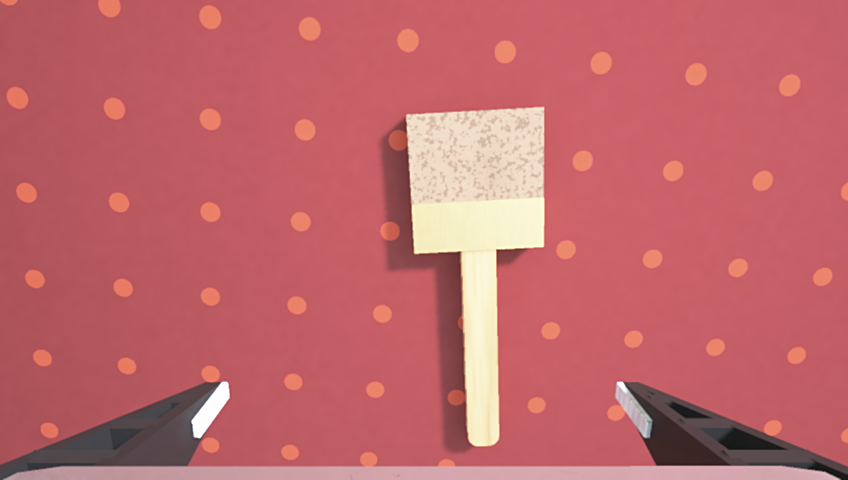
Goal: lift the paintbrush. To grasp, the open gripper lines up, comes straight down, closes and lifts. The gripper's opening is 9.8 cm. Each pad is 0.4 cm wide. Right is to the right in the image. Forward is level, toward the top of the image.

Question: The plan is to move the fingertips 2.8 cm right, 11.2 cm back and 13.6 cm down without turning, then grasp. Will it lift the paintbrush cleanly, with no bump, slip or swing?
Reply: Yes.

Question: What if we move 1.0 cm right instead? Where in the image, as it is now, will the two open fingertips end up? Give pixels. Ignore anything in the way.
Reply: (266, 389) and (653, 389)

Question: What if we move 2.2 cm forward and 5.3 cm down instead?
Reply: (284, 249) and (560, 250)

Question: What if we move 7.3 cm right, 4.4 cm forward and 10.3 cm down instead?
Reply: (475, 175) and (692, 175)

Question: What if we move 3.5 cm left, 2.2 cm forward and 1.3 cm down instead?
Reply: (111, 289) and (476, 289)

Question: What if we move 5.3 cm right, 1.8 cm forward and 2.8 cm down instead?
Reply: (434, 284) and (757, 284)

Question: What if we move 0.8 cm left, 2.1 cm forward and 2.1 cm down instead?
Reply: (223, 282) and (565, 282)

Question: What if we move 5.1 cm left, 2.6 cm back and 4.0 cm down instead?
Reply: (138, 393) and (416, 393)

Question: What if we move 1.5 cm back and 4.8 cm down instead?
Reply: (287, 353) and (557, 353)
